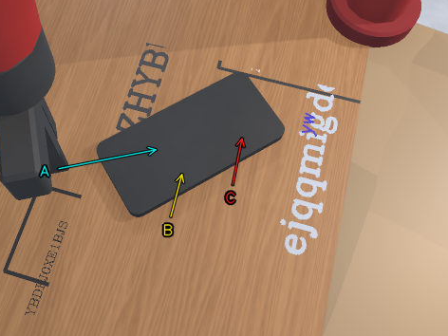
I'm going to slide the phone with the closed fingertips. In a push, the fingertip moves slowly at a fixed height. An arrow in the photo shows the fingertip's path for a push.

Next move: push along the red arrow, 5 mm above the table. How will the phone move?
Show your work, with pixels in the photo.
The push goes from [232, 184] to [241, 138].
In the photo, it goes mostly up.
The center of mass is at [190, 141].
The push's line passes right of the center of mass.
Pushing up, right of the center of mass, turns it counterclockwise.
Answer: It slides, and turns counterclockwise by about 15° (seen from above).
